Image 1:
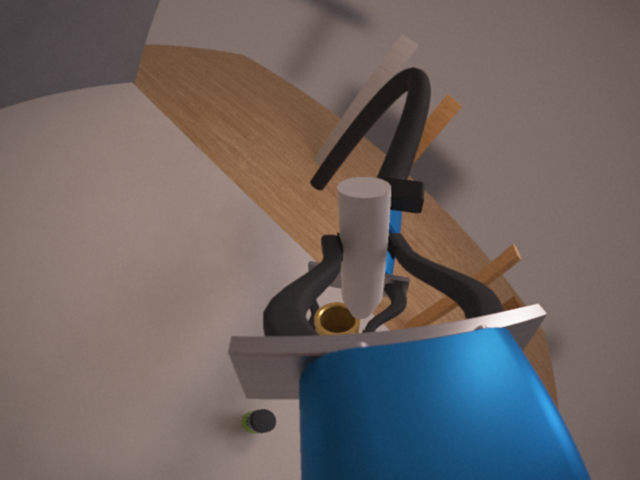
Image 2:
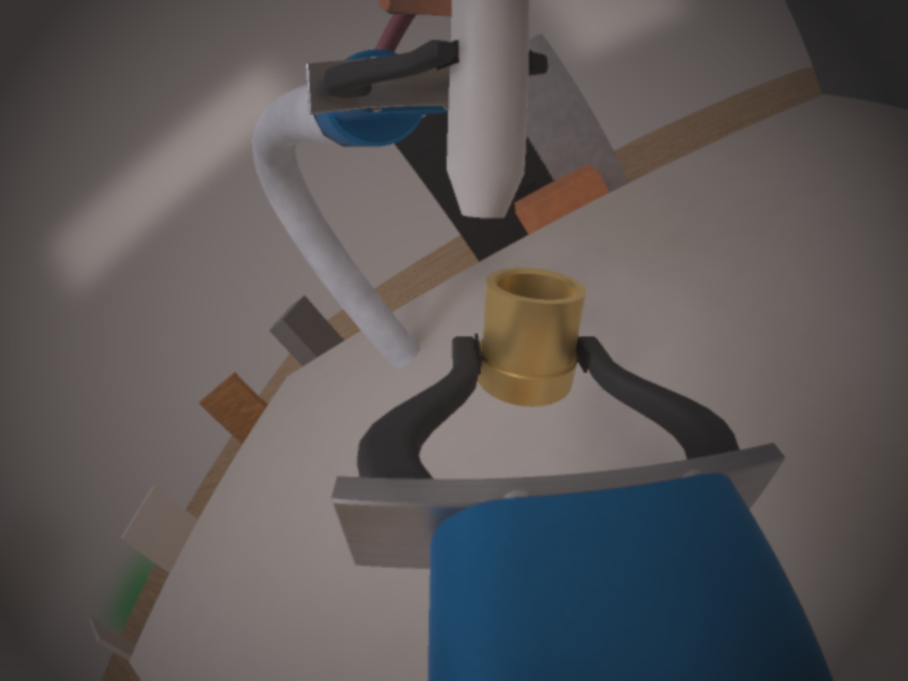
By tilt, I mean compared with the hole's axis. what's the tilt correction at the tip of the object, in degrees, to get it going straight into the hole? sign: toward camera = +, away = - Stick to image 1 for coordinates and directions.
+3°
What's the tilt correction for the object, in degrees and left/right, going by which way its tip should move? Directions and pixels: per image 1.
2° left
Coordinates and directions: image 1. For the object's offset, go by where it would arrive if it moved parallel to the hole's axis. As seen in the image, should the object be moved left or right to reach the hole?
Left
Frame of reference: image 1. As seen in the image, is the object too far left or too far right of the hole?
Too far right
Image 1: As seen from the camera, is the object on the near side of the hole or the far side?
near
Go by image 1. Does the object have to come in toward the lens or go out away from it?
out
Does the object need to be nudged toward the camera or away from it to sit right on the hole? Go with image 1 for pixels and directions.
Away from it
